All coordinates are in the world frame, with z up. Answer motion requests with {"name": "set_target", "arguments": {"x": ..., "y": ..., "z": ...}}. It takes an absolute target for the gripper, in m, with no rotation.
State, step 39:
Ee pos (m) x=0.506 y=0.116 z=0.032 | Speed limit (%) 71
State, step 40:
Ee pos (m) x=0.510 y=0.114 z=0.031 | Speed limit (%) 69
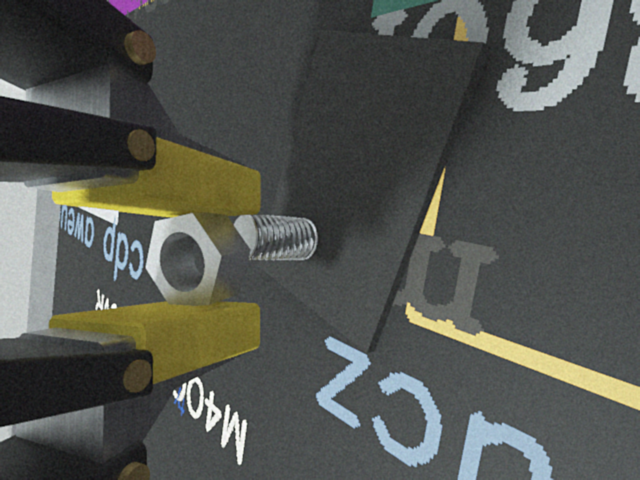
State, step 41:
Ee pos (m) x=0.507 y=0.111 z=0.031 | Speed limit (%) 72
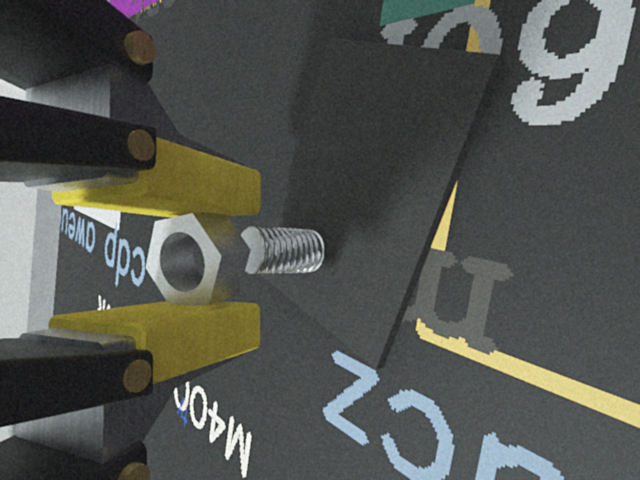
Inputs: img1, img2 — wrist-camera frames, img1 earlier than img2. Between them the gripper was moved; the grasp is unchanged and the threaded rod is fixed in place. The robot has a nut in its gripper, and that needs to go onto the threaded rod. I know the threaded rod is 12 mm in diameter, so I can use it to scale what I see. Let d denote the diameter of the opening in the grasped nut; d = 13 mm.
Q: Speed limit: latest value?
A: 72%
